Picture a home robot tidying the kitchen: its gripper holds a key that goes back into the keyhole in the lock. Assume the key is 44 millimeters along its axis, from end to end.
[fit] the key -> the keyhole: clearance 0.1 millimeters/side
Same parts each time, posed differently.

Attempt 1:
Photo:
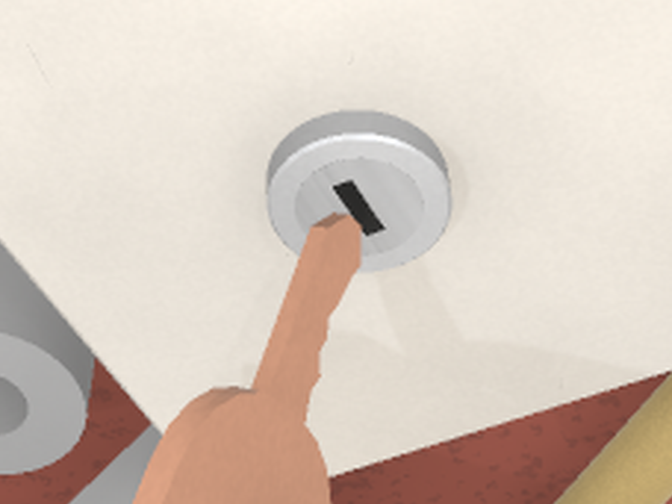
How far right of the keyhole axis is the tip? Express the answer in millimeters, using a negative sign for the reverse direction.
-1.3
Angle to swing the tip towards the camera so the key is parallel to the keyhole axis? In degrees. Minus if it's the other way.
-23
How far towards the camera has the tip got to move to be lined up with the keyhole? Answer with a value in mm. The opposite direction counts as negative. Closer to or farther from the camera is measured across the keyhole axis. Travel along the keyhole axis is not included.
-2.6
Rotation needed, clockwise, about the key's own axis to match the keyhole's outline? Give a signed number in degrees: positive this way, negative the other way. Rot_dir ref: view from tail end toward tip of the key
-1
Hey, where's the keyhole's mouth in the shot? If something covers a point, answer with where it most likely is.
(358, 208)
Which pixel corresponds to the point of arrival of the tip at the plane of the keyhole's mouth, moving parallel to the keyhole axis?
(345, 189)
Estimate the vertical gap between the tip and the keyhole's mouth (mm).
4.3 mm

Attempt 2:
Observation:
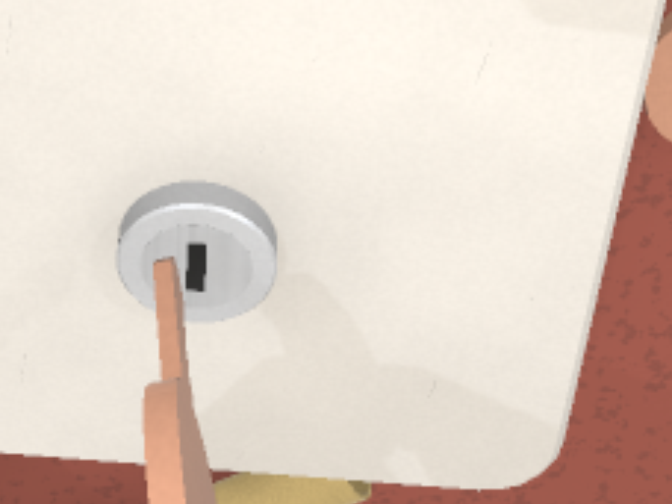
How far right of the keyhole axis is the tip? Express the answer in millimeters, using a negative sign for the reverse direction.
-3.3
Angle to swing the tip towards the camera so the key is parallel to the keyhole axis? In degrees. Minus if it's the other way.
0
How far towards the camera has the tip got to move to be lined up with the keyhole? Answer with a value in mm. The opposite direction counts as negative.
-9.2
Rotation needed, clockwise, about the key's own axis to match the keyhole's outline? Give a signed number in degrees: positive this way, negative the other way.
13
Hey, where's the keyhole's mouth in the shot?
(196, 267)
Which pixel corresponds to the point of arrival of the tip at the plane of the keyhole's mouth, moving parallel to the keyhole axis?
(172, 205)
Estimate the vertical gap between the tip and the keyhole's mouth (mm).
9.2 mm

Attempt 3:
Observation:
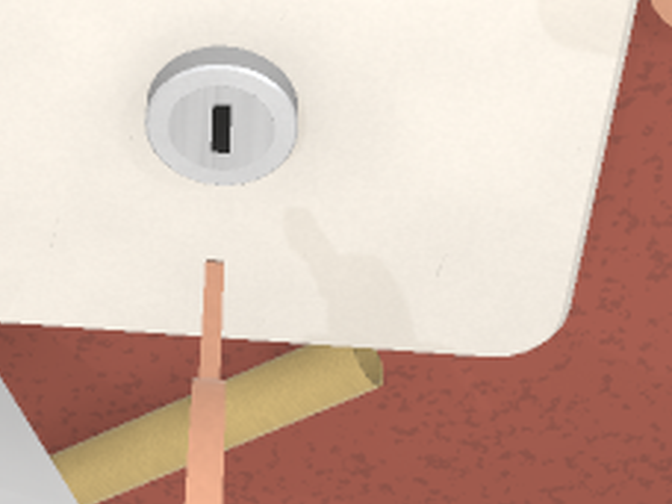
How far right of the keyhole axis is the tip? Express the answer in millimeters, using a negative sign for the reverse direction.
0.0
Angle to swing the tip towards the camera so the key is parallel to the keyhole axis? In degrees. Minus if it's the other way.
0
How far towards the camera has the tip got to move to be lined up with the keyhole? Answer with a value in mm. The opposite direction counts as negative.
0.0
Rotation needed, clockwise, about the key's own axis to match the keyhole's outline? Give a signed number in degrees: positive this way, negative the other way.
0
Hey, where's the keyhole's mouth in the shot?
(221, 128)
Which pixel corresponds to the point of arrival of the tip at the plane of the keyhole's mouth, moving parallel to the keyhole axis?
(221, 128)
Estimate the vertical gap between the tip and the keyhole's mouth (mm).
23.1 mm

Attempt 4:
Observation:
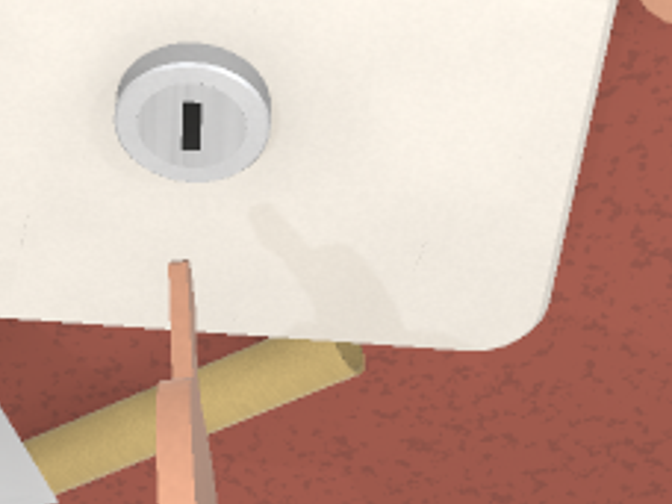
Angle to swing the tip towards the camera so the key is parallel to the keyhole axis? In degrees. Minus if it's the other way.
3
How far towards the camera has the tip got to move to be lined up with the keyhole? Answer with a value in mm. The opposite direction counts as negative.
2.2
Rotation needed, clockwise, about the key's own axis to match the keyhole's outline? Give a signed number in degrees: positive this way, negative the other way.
9
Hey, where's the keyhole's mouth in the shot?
(191, 126)
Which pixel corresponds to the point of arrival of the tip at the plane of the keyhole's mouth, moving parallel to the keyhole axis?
(191, 140)
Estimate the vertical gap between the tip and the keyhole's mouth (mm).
20.2 mm

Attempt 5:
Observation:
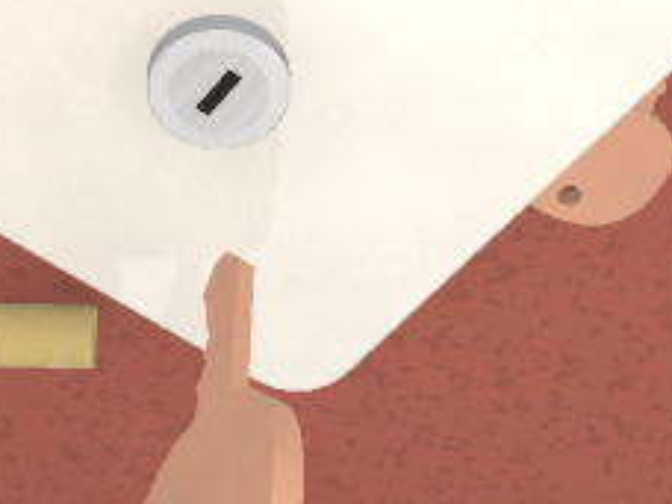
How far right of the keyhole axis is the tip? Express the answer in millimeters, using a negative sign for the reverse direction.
0.9
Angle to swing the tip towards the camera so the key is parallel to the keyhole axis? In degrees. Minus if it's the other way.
-5
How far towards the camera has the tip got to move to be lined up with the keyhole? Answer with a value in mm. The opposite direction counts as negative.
-2.1
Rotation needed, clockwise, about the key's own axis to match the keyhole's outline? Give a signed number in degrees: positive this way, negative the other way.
4
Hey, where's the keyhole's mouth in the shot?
(218, 92)
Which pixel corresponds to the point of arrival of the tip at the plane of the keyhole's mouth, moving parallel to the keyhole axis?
(225, 79)
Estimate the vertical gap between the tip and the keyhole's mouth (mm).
34.0 mm

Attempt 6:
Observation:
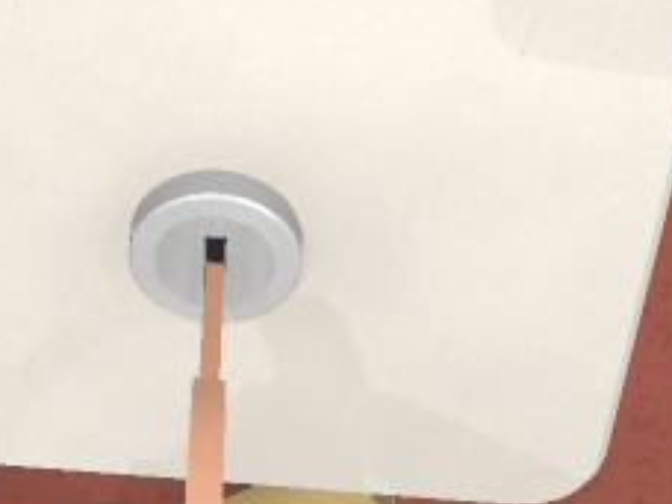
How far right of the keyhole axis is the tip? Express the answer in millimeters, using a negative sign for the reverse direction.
0.0
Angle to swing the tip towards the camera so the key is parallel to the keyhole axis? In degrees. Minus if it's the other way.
0
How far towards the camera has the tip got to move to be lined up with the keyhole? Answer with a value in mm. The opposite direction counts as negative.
0.0
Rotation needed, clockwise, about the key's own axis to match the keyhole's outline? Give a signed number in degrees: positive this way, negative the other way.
0
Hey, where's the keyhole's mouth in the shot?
(214, 263)
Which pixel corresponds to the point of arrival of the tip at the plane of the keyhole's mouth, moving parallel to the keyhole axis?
(214, 263)
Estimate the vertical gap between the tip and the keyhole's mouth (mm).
0.9 mm

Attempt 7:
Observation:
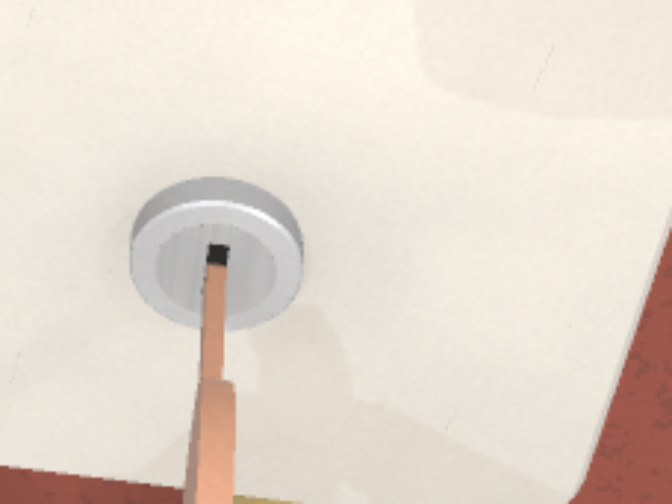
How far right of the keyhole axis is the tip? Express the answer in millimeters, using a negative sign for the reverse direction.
-0.1
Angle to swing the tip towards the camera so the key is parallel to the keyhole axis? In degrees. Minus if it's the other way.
0
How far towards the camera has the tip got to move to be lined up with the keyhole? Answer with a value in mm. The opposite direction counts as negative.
0.0
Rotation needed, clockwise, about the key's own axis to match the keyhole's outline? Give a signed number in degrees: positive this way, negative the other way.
0
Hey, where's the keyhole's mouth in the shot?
(215, 270)
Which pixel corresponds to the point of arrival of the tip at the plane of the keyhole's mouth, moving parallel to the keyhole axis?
(214, 270)
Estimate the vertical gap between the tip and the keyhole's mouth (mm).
0.2 mm

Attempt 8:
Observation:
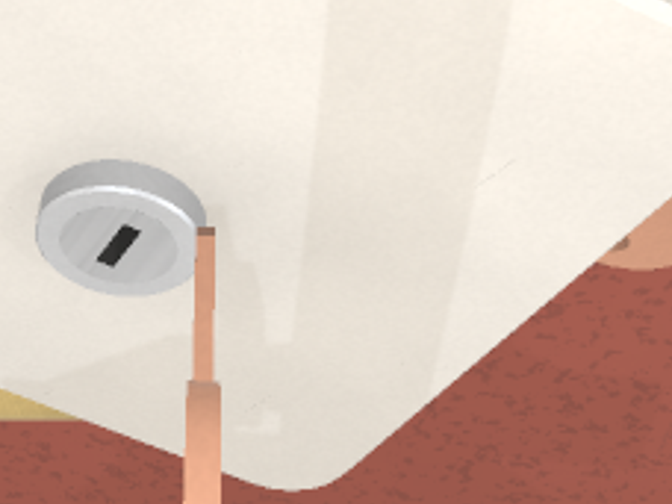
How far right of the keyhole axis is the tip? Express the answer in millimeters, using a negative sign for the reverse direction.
9.2
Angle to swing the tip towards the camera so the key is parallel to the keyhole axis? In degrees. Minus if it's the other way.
-2
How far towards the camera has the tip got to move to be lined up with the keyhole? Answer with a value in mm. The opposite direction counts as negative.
-7.6
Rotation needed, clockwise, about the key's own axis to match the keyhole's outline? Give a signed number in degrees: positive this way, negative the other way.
26
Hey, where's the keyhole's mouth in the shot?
(118, 245)
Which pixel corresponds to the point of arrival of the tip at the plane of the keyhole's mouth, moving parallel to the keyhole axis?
(207, 214)
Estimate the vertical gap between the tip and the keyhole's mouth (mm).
2.5 mm
